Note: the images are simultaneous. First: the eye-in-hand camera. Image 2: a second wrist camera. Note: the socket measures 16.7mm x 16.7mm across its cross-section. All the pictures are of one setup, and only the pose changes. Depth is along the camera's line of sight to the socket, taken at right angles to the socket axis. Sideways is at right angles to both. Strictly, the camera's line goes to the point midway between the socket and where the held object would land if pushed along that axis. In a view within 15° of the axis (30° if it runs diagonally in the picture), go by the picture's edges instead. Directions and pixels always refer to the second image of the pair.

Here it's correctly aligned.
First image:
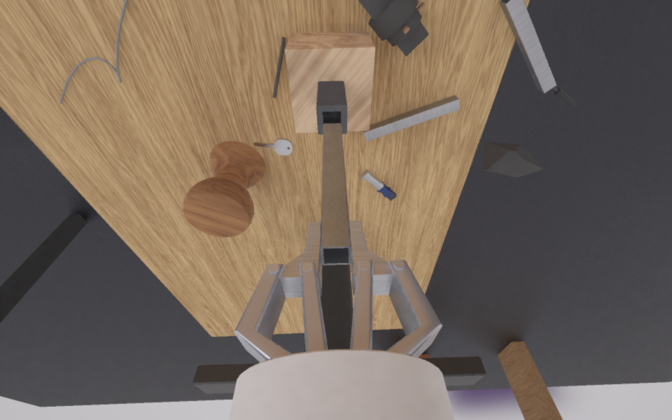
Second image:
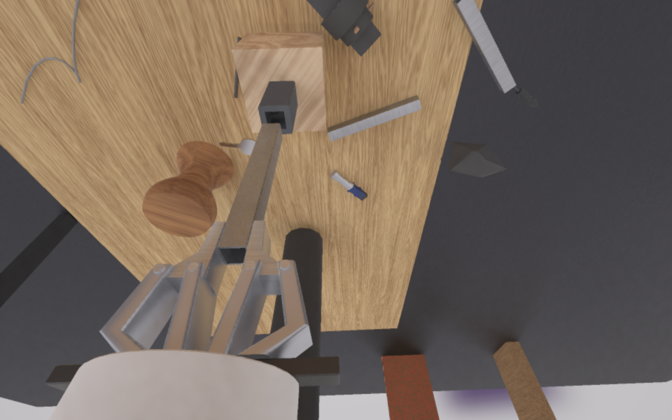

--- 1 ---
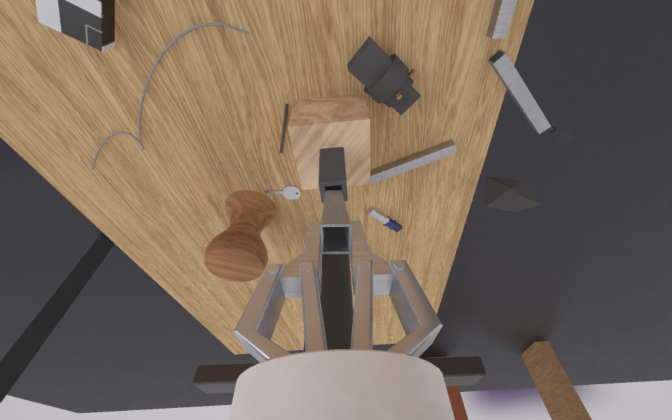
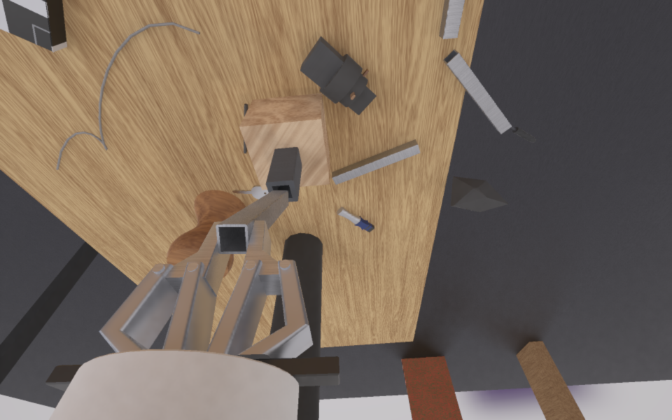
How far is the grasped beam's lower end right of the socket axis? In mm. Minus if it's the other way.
-1

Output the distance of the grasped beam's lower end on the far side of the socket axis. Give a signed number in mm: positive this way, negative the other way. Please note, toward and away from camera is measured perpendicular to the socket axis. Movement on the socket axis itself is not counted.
-2

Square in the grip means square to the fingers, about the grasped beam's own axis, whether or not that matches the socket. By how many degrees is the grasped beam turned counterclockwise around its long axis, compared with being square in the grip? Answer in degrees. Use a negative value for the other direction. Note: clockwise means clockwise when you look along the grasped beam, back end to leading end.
-2

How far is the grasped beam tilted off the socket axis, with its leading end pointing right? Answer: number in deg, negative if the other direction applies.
8

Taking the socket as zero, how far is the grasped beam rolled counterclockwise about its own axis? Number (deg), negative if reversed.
-6

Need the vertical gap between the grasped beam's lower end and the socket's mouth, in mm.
11 mm

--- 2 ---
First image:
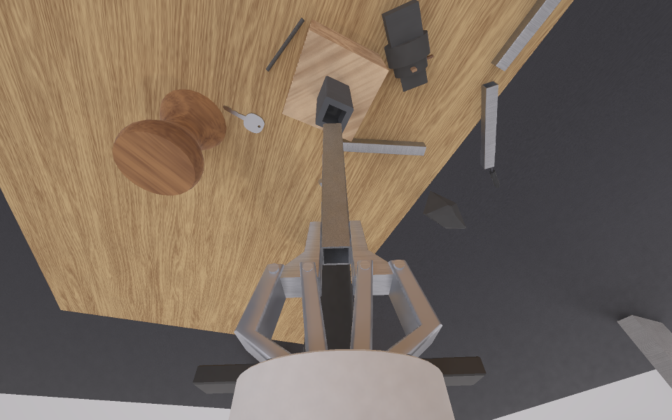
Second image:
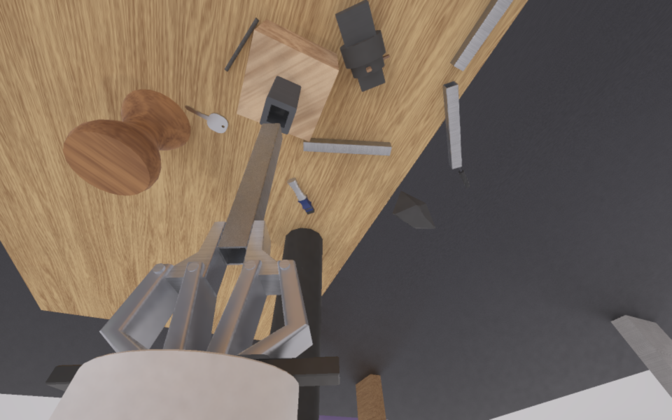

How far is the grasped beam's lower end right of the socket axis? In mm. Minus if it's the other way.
0

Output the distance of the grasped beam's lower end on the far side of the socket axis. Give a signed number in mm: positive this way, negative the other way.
4

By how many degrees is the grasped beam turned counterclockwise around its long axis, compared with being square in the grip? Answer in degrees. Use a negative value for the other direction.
0

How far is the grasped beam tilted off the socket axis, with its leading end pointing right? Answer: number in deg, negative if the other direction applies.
-1

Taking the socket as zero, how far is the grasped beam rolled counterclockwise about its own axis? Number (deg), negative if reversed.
25

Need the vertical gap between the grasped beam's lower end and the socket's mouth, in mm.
23 mm
